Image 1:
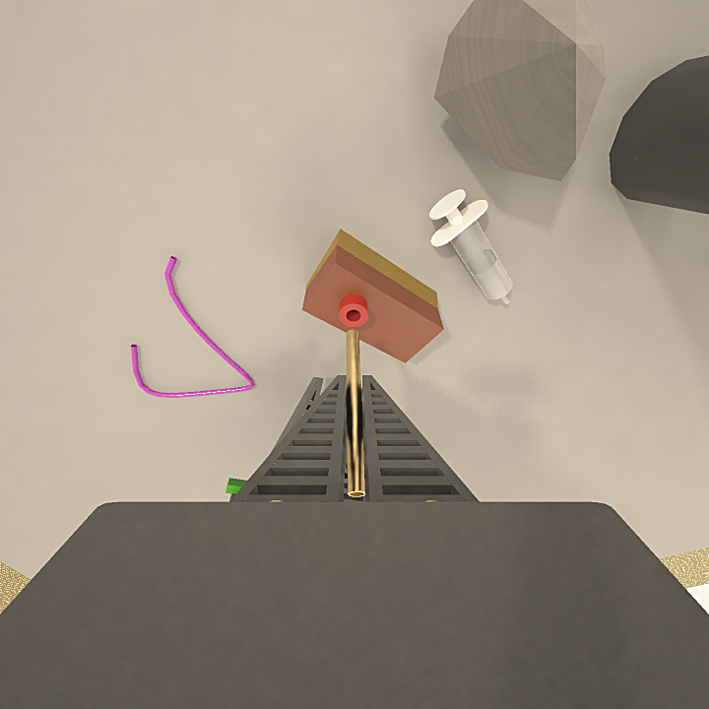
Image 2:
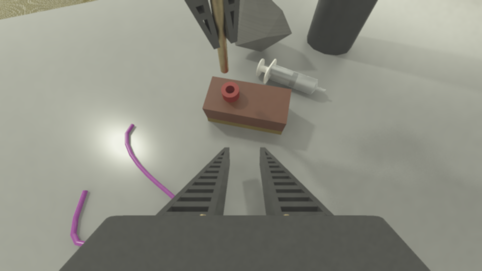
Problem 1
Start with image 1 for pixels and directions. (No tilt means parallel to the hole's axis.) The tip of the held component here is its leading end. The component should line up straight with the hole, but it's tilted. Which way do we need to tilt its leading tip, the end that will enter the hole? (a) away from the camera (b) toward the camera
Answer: a

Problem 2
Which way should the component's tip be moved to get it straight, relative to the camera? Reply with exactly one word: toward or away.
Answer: away

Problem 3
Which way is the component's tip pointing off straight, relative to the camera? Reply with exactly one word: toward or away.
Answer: toward

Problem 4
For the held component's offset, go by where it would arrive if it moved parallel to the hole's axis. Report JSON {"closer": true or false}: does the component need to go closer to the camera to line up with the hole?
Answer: {"closer": false}

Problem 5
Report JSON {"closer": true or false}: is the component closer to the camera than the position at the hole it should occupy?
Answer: {"closer": true}

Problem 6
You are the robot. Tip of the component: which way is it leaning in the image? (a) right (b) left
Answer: b

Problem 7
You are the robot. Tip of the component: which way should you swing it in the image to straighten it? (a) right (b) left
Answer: a

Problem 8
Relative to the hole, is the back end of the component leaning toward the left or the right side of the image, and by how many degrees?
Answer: Toward the right side, 2 degrees
